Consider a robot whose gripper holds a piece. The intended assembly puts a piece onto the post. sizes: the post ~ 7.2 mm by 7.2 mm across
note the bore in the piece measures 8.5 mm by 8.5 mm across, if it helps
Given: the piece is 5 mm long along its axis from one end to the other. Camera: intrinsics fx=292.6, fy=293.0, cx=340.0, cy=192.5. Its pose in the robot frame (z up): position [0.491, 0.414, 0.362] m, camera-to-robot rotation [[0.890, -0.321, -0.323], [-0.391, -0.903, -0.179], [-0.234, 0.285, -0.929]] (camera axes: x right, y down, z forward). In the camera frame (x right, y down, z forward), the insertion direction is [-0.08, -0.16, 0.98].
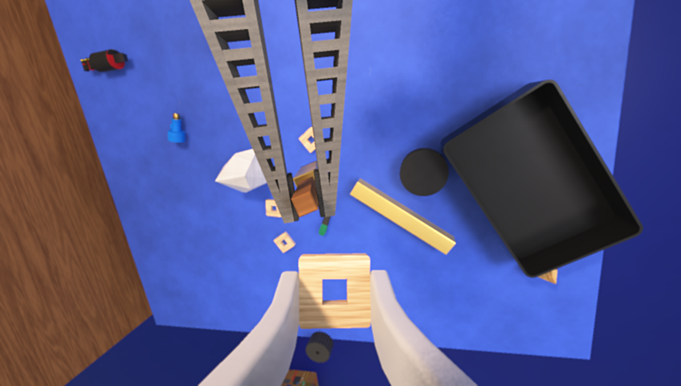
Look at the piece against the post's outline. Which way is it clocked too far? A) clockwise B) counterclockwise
A
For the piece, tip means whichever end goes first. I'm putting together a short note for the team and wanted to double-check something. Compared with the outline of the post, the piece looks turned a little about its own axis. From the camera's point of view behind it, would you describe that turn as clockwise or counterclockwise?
Clockwise
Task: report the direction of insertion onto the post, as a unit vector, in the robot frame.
[-0.33, 0.00, -0.94]
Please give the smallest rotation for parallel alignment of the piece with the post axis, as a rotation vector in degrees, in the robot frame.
[11, -2, -4]
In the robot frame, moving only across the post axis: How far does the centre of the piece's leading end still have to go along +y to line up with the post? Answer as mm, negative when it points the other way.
+30.7
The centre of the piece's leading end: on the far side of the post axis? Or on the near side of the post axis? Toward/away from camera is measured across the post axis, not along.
Far side
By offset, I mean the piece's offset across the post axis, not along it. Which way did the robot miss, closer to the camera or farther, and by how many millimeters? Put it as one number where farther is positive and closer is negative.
+29.1 mm
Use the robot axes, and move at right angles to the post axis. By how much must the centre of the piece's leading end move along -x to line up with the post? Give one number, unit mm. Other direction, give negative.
-2.0
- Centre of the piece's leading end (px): x=334, y=287
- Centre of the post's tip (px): x=304, y=204
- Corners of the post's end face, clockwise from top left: x=292, y=200, x=309, y=193, x=316, y=209, x=300, y=216
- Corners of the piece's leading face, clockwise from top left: x=300, y=254, x=368, y=253, x=369, y=321, x=300, y=323
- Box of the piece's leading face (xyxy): [300, 253, 369, 323]
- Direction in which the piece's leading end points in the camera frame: [-0.02, 0.04, 1.00]
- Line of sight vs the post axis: 12°
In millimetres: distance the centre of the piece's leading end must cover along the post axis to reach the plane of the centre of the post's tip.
Can't tell exactly from nearly end-on: roughly 1 to 12 mm. A side view would settle it.
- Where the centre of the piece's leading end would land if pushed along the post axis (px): x=334, y=282
